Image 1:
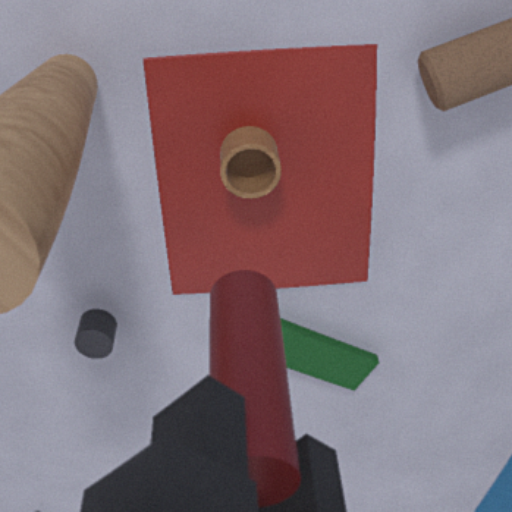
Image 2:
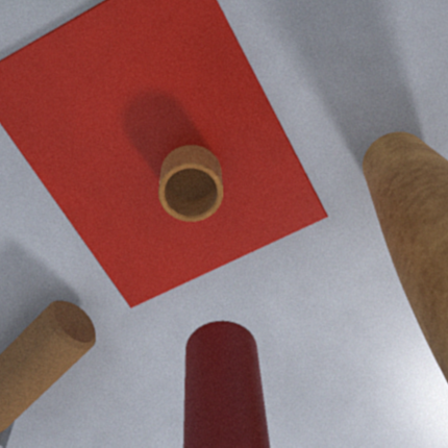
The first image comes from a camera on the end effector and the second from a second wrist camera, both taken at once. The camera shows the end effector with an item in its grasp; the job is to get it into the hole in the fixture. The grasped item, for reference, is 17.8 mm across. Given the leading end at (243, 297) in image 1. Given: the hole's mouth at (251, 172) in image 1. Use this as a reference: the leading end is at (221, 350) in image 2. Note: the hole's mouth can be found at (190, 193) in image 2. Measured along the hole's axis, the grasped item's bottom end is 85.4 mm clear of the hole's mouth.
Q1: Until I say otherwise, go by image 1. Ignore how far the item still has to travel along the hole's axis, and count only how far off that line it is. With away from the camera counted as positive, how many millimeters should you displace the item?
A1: 7 mm

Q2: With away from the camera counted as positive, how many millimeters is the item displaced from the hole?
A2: -7 mm

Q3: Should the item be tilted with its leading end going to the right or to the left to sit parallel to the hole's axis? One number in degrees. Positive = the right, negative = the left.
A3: 0

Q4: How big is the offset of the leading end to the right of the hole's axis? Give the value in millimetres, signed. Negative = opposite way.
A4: -6

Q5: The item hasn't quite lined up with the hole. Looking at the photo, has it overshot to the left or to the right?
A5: It has overshot to the left.
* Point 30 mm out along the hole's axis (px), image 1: (255, 211)
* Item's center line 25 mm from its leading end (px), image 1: (247, 362)
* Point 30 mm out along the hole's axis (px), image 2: (190, 233)
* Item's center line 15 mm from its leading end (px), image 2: (223, 392)
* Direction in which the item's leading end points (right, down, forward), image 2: [-0.01, -0.43, 0.90]
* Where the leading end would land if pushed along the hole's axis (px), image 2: (213, 200)
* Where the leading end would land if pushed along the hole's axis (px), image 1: (234, 158)
